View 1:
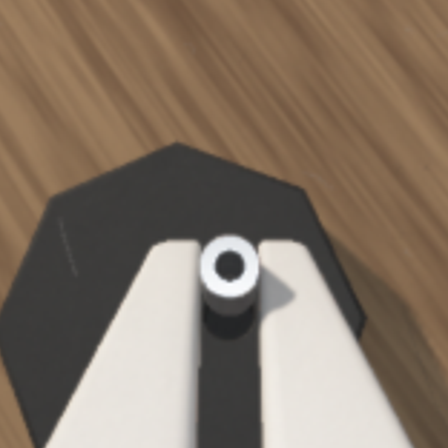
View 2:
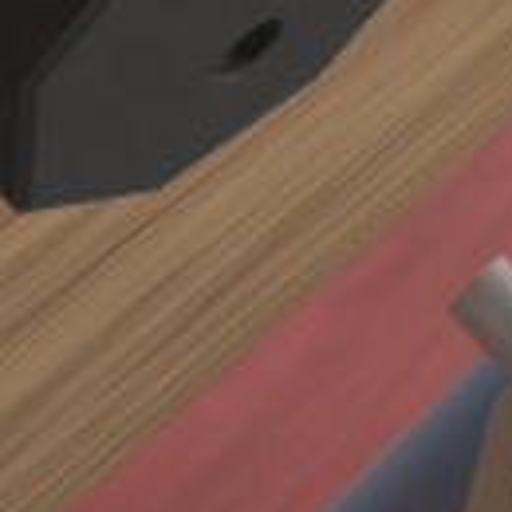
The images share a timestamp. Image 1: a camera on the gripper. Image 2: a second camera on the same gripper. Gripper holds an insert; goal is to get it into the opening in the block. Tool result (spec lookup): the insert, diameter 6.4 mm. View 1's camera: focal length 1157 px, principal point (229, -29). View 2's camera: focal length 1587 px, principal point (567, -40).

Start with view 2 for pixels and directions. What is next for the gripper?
It's lined up and straight, so guide it straight in.
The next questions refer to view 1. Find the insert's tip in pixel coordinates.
(229, 288)
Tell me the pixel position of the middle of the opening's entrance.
(229, 313)
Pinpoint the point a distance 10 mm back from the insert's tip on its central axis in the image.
(229, 277)
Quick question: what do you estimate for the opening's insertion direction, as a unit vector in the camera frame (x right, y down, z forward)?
[0.00, 0.38, 0.93]
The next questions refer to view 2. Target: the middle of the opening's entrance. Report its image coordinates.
(250, 50)
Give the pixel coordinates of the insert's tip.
(474, 284)
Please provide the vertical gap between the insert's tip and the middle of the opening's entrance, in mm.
28
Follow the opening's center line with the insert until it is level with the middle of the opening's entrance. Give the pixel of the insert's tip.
(251, 50)
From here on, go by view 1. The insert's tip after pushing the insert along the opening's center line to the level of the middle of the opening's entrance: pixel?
(229, 312)
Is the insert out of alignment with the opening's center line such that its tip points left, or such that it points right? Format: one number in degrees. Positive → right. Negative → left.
0
